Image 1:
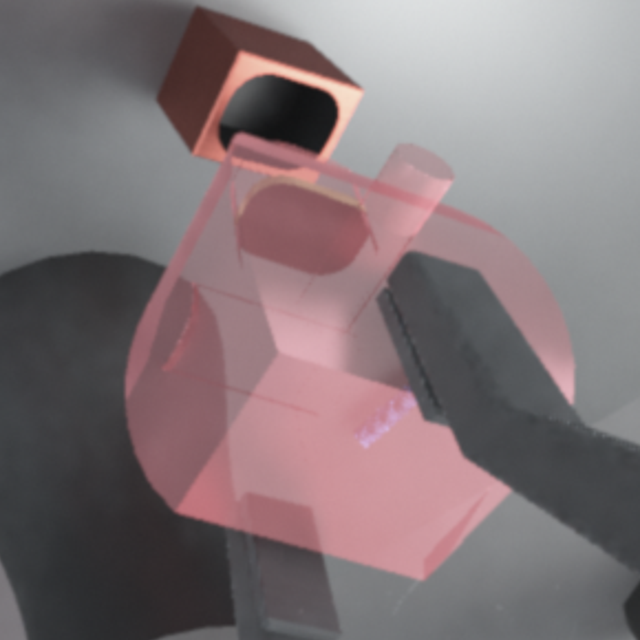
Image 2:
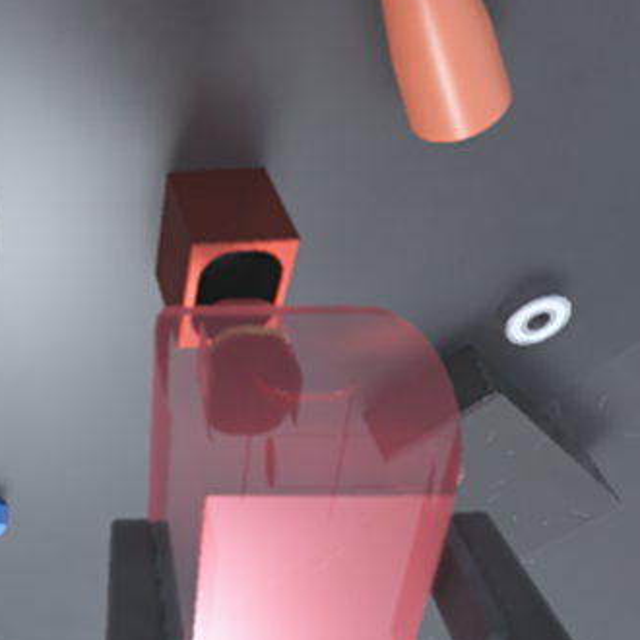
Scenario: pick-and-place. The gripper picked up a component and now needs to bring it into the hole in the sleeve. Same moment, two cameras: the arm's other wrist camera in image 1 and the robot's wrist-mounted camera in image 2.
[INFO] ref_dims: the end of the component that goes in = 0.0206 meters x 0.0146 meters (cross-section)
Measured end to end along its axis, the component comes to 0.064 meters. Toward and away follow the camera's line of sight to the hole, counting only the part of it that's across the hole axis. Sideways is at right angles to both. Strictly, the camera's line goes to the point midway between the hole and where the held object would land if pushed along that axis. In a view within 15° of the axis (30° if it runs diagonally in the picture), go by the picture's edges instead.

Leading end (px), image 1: [292, 185]
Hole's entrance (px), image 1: [279, 123]
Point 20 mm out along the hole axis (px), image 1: [325, 174]
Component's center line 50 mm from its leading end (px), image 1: [339, 393]
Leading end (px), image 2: [237, 346]
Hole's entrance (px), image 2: [236, 297]
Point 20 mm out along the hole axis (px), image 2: [263, 367]
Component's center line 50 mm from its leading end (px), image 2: [289, 529]
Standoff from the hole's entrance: 16.8 mm
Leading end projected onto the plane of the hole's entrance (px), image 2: [215, 288]
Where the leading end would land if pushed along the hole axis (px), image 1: [256, 141]
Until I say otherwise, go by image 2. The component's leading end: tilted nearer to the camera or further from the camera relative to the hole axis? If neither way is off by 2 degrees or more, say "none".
Further
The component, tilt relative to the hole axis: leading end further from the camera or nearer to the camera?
Further
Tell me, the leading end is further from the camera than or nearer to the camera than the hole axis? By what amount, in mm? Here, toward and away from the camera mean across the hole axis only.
Nearer, 4.3 mm
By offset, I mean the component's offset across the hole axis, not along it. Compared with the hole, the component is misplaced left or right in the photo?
Left
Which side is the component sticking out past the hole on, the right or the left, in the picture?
left
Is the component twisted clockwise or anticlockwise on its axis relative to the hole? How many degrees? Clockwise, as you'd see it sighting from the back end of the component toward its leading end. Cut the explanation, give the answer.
Anticlockwise, 2 degrees
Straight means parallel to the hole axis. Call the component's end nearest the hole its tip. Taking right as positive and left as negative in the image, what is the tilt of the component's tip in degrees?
2°
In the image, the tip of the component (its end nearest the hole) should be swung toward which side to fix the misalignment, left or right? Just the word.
left
